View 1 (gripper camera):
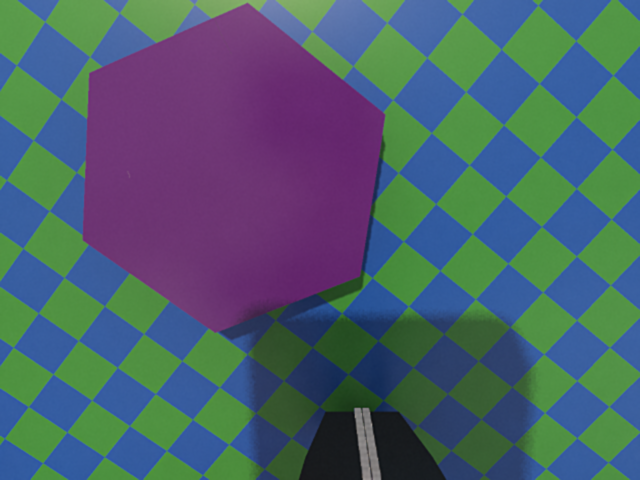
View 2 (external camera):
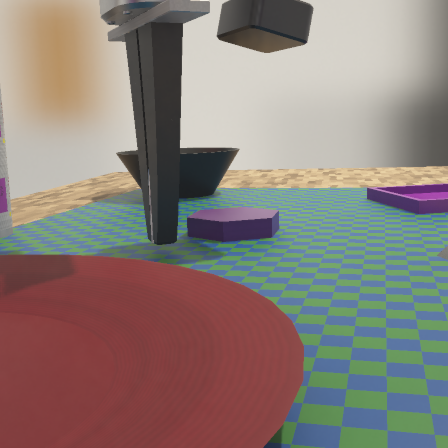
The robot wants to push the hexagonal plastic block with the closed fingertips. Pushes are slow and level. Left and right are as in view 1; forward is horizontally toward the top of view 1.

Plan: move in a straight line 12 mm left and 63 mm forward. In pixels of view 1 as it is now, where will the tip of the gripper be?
(309, 159)

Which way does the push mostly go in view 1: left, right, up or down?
up

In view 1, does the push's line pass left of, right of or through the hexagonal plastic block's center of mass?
Right of it

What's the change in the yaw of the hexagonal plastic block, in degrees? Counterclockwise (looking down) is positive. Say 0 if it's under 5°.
22
